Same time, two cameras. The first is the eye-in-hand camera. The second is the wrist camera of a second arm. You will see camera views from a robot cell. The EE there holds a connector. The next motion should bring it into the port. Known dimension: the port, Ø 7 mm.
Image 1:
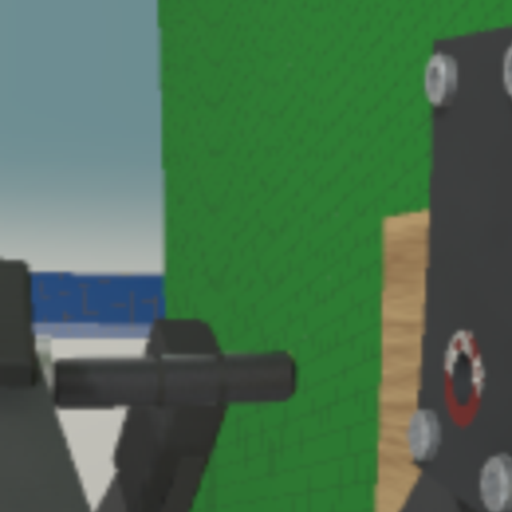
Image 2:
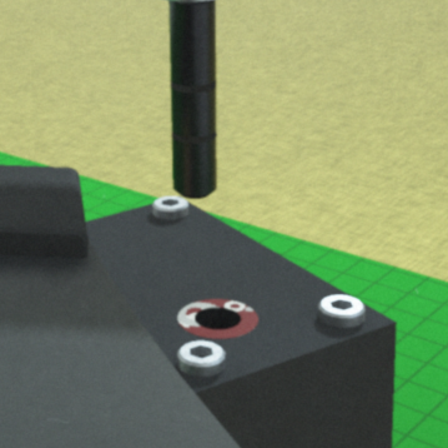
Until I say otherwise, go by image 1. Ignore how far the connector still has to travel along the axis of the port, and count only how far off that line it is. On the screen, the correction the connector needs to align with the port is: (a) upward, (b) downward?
(b) downward

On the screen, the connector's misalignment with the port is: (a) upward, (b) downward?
(a) upward

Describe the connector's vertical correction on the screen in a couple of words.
Move it down

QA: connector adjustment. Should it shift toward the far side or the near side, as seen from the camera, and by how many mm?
Near side, 3.2 mm

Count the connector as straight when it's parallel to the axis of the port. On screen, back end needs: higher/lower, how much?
Higher, 2°

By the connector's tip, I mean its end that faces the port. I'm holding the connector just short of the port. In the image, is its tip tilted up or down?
Up

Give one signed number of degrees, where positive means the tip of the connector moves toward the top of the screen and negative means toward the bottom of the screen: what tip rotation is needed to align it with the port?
-2
